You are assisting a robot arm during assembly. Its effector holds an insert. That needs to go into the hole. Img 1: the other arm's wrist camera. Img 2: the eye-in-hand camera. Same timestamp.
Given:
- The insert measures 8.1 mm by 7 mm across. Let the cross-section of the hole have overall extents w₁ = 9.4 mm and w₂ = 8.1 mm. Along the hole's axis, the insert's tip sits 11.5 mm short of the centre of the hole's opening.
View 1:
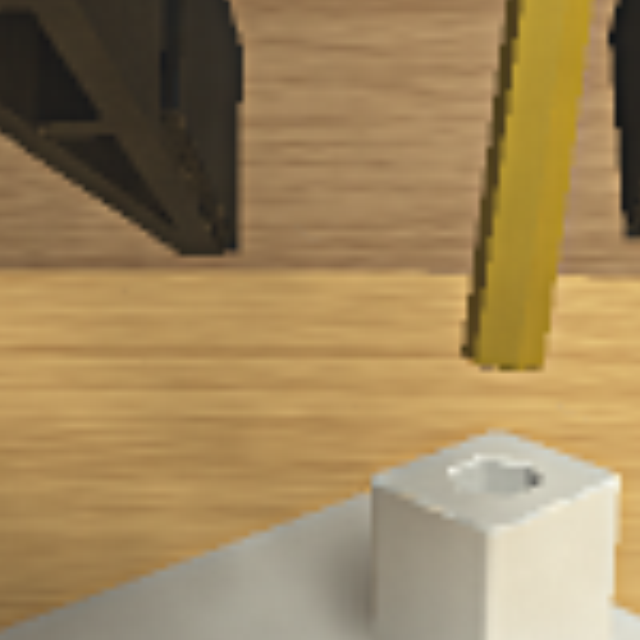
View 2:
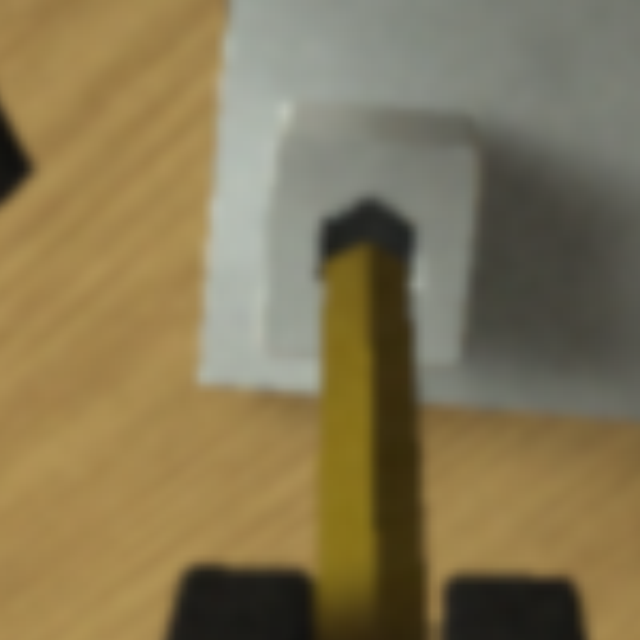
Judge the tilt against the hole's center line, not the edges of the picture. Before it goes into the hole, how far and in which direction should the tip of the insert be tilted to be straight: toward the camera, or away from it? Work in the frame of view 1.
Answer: 10.0° away from the camera
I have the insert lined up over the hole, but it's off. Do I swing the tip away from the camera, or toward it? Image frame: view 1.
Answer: Away from the camera.
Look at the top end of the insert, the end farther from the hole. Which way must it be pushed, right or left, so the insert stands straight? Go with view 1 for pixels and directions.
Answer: Left
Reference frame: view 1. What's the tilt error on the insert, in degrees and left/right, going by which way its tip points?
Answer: 6.4° left
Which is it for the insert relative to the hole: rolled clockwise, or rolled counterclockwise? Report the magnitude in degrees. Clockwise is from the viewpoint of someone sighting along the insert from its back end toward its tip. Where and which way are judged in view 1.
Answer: Counterclockwise, 3.2 degrees
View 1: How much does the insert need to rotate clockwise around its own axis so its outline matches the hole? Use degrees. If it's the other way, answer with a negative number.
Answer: +3.2
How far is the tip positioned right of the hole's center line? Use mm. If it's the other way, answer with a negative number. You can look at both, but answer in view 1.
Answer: +0.4
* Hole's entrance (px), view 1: (495, 475)
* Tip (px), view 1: (501, 364)
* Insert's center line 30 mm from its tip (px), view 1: (543, 50)
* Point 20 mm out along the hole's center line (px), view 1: (499, 279)
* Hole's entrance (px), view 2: (369, 252)
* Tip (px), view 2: (366, 287)
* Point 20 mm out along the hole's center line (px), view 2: (365, 304)
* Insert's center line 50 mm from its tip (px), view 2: (371, 607)
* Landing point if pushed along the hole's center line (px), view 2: (368, 258)
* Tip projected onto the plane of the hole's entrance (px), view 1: (499, 474)
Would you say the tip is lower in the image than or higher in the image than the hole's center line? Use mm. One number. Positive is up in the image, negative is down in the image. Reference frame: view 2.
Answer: -0.5
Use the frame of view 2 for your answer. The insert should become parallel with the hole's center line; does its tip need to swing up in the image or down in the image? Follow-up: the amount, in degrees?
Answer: Down, 11.7 degrees
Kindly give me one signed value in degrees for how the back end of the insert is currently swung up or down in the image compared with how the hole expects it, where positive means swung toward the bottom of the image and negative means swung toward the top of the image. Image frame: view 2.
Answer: +11.7°
